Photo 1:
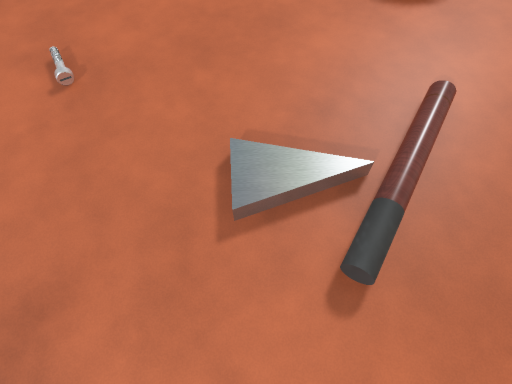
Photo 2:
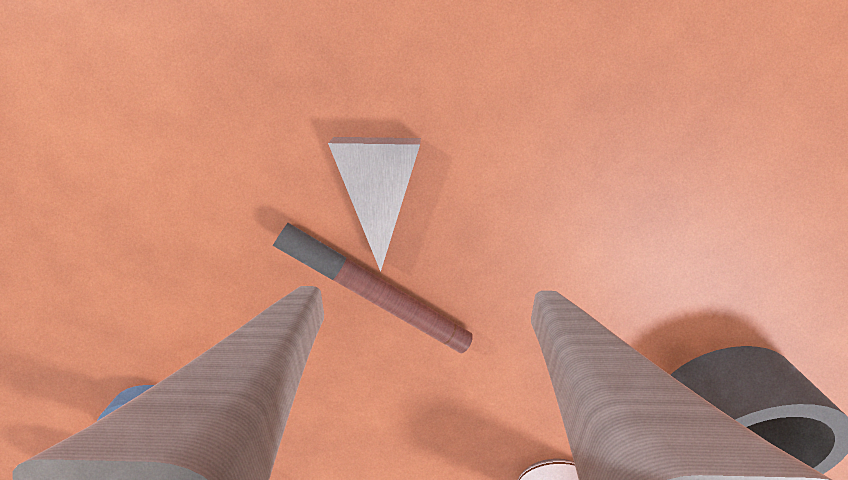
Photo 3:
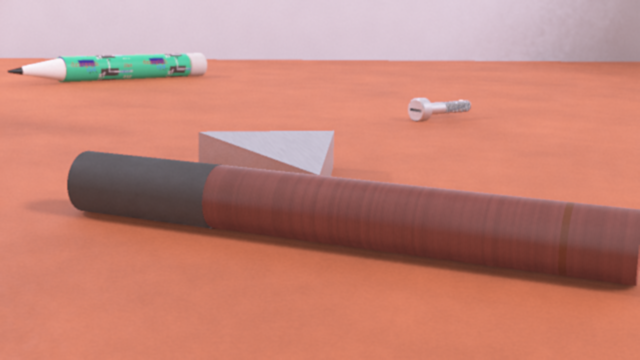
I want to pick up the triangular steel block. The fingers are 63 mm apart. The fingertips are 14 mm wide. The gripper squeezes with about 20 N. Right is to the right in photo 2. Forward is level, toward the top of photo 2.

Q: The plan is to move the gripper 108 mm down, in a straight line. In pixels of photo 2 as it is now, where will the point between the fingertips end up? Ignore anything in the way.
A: (429, 179)

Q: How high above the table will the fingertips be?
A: 7 mm

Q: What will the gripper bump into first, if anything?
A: The triangular steel block
